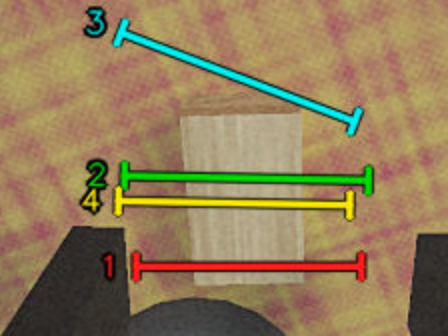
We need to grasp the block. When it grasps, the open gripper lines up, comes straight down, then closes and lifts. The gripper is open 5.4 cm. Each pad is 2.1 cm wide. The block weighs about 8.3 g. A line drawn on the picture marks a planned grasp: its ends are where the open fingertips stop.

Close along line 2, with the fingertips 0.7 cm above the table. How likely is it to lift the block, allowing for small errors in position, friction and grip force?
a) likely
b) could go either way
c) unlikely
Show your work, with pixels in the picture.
Open fingertips: (124, 175) and (368, 180)
Way in: clear.
The fingers overlap it by 0.7 cm from their tips.
Width at the pads: 2.5 cm
Once gripped, the pads press on it head-on.
Weight: about 8.3 g
Center of mass: (247, 187), 0.2 cm horizontally from the middle of where it's gripped
The pads can hold that.
Answer: a
